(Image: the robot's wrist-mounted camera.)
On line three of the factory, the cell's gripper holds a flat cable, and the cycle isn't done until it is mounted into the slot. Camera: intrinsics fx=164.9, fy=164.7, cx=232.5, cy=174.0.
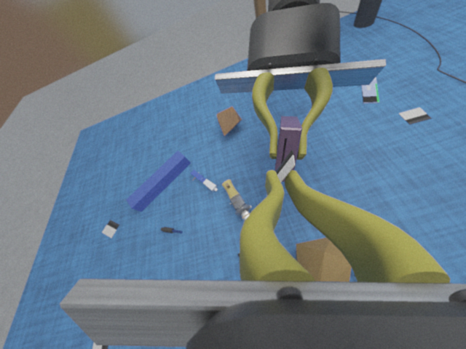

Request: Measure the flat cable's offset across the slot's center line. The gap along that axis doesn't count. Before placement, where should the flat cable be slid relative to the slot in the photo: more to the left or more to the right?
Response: It should be slid more to the right.
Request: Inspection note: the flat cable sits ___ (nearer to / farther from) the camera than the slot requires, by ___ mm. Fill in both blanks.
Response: Farther from, 3.2 mm
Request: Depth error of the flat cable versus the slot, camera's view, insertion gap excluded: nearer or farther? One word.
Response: farther
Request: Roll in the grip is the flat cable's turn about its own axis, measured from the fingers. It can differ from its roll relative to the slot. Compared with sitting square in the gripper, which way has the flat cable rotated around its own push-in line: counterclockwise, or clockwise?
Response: It has rotated clockwise, by 26 degrees.
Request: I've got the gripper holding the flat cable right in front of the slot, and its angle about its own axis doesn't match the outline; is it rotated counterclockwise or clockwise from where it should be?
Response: It's rotated 26° clockwise from where it should be.
